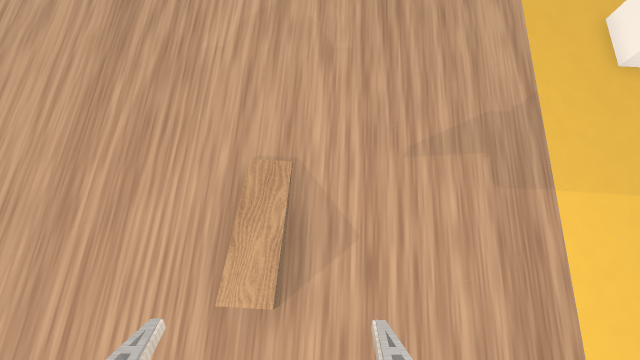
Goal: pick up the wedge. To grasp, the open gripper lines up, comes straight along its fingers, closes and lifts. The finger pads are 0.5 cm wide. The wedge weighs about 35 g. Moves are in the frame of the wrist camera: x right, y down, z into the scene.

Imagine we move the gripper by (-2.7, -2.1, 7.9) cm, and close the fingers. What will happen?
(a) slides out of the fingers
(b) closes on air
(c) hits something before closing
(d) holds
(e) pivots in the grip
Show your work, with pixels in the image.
Open fingertips: (182, 236) and (310, 237)
Their height above the table: 1.3 cm
Way in: clear.
The fingers overlap it by 2.3 cm from their tips.
Width at the pads: 3.1 cm
Once gripped, the pads press on it head-on.
Weight: about 35 g
Center of mass: (258, 246)
The pads can hold that.
Answer: d
